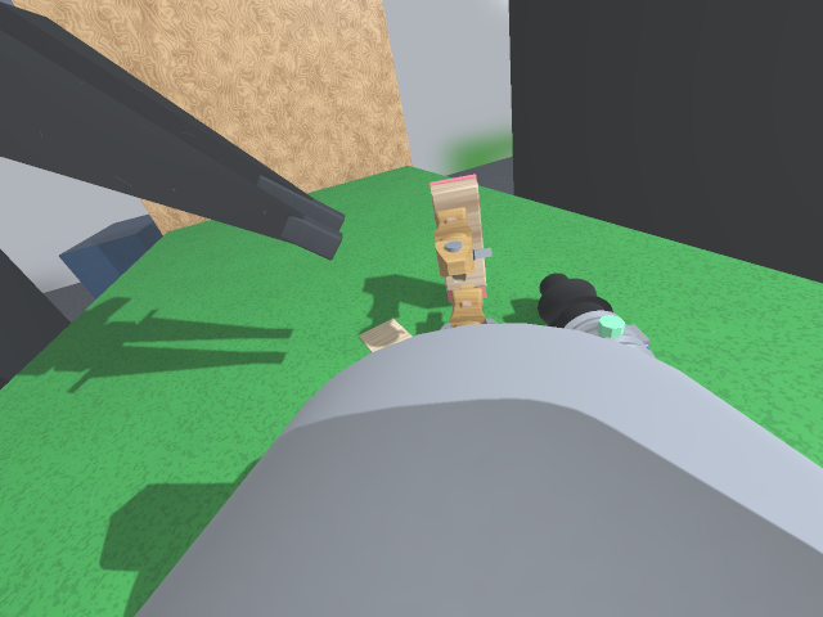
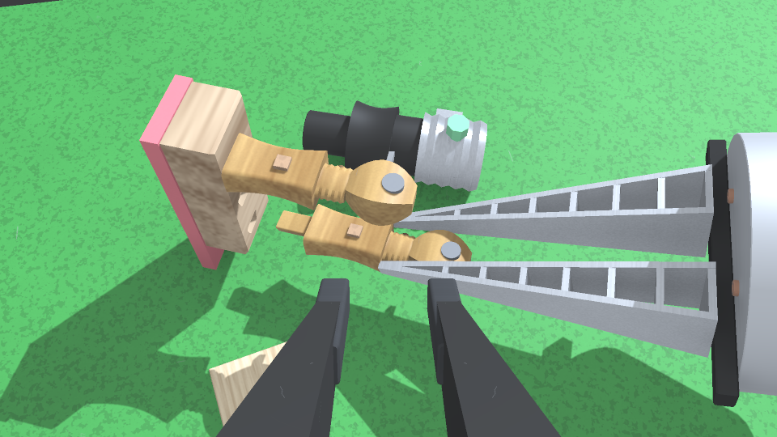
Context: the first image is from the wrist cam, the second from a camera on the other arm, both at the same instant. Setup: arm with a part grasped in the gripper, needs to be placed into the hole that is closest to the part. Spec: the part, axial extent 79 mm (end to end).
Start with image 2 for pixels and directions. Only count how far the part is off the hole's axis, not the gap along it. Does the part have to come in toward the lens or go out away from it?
in

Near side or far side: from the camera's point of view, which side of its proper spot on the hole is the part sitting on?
Far side

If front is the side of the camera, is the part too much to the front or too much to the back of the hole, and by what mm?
Too much to the back, 3 mm.

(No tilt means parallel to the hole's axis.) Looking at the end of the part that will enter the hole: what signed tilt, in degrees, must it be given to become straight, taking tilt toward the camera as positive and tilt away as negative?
5°

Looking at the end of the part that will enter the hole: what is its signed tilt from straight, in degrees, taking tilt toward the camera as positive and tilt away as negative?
-5°

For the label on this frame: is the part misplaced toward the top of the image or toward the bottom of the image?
Top

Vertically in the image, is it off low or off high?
High

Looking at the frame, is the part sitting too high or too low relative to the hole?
Too high
